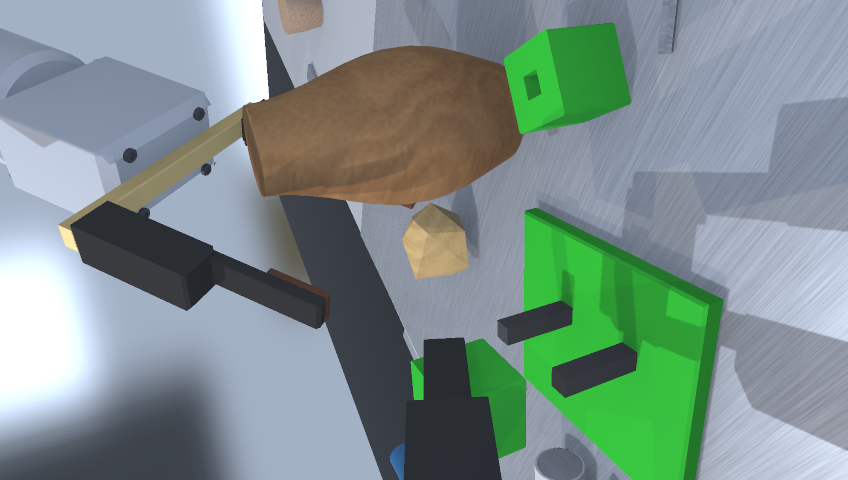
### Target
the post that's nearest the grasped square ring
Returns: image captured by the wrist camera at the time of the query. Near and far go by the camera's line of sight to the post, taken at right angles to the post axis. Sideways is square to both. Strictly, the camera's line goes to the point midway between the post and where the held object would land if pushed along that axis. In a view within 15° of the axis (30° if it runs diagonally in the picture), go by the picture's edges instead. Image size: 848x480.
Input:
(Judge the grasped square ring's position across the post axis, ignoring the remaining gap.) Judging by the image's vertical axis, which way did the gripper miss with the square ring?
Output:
Up

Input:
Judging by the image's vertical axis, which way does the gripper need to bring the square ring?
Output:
Down

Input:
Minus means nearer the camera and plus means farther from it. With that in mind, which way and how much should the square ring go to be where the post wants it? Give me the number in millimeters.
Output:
-2.3 mm

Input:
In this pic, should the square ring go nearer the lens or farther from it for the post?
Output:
Nearer

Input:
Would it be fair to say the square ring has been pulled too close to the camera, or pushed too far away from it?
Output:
pushed
